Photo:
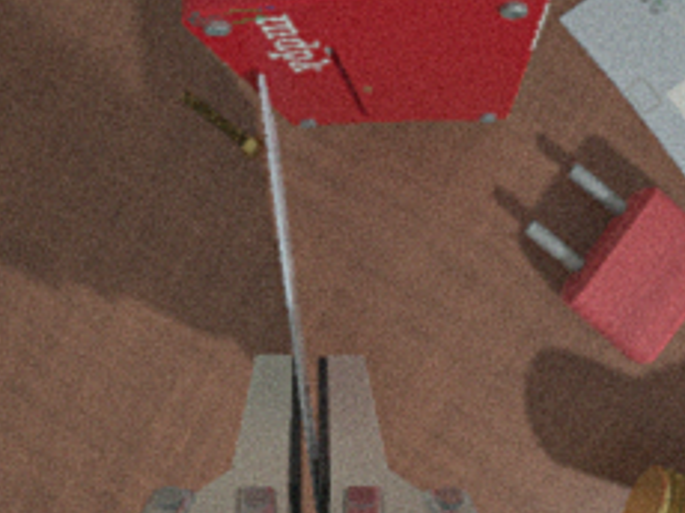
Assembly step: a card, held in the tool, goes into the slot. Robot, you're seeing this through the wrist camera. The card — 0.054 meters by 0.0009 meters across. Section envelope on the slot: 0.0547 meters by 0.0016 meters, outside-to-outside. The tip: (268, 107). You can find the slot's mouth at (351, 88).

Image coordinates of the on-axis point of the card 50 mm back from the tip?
(296, 322)
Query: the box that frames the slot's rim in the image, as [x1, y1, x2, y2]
[325, 49, 368, 117]
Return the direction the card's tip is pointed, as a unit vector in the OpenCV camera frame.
[-0.13, -0.98, -0.13]
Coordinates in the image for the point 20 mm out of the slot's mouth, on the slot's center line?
(353, 178)
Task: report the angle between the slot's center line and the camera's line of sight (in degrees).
74°
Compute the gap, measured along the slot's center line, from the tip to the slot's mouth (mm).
1 mm
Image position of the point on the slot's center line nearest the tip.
(351, 95)
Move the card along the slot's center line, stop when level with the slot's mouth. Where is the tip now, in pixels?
(268, 101)
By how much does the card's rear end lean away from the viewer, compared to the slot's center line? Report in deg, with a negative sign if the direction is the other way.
1
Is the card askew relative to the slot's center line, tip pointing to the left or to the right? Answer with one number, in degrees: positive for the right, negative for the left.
-6
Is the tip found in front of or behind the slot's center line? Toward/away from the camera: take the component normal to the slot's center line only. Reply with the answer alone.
behind
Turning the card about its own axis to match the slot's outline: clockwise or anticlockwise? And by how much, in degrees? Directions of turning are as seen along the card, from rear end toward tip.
anticlockwise, 12°
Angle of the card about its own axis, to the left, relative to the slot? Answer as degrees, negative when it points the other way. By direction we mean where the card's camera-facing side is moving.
-12
